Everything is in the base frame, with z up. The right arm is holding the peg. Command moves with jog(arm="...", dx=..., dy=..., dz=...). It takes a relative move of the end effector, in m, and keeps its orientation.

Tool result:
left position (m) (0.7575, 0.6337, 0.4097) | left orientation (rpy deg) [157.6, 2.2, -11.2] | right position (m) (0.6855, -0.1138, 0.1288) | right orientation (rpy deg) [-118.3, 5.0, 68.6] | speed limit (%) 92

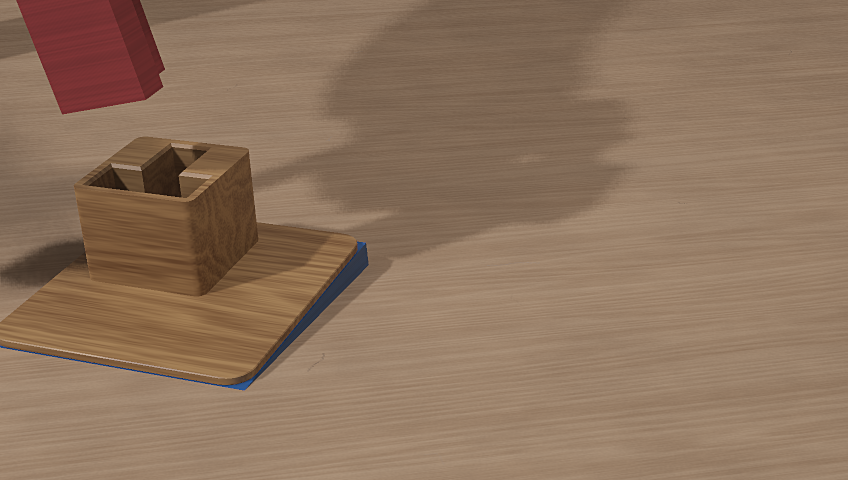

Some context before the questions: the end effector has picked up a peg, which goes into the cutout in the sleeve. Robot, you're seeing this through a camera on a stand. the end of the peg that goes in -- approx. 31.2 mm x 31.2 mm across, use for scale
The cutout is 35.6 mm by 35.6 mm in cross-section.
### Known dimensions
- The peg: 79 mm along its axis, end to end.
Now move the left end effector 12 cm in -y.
jog(arm="left", dx=0.0000, dy=-0.1200, dz=0.0000)
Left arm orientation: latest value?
[157.6, 2.2, -11.2]
